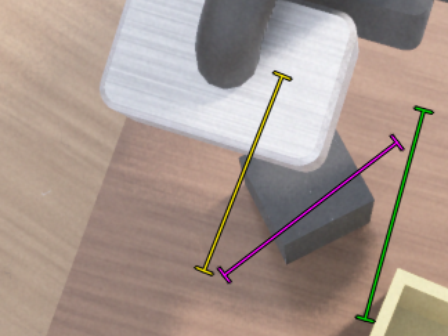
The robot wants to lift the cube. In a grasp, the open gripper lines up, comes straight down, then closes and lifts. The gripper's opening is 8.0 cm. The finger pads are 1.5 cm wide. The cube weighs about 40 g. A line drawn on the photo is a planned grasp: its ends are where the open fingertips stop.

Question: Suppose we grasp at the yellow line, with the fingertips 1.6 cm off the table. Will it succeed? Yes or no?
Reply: No
